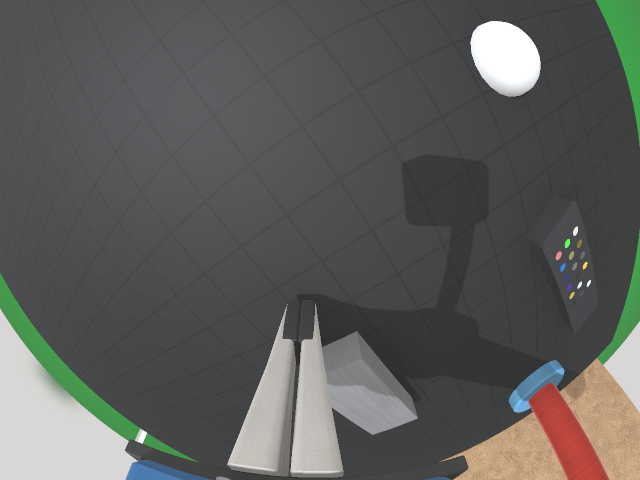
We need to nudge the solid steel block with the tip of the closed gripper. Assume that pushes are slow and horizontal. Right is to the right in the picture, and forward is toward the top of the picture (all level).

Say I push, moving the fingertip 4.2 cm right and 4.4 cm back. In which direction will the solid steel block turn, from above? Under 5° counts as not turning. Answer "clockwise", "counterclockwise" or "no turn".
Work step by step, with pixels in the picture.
The push goes from (302, 312) to (365, 359).
In the picture, it goes mostly right.
The center of mass is at (366, 393).
The push's line passes above the center of mass.
Pushing right, above the center of mass, turns it clockwise.
Answer: clockwise
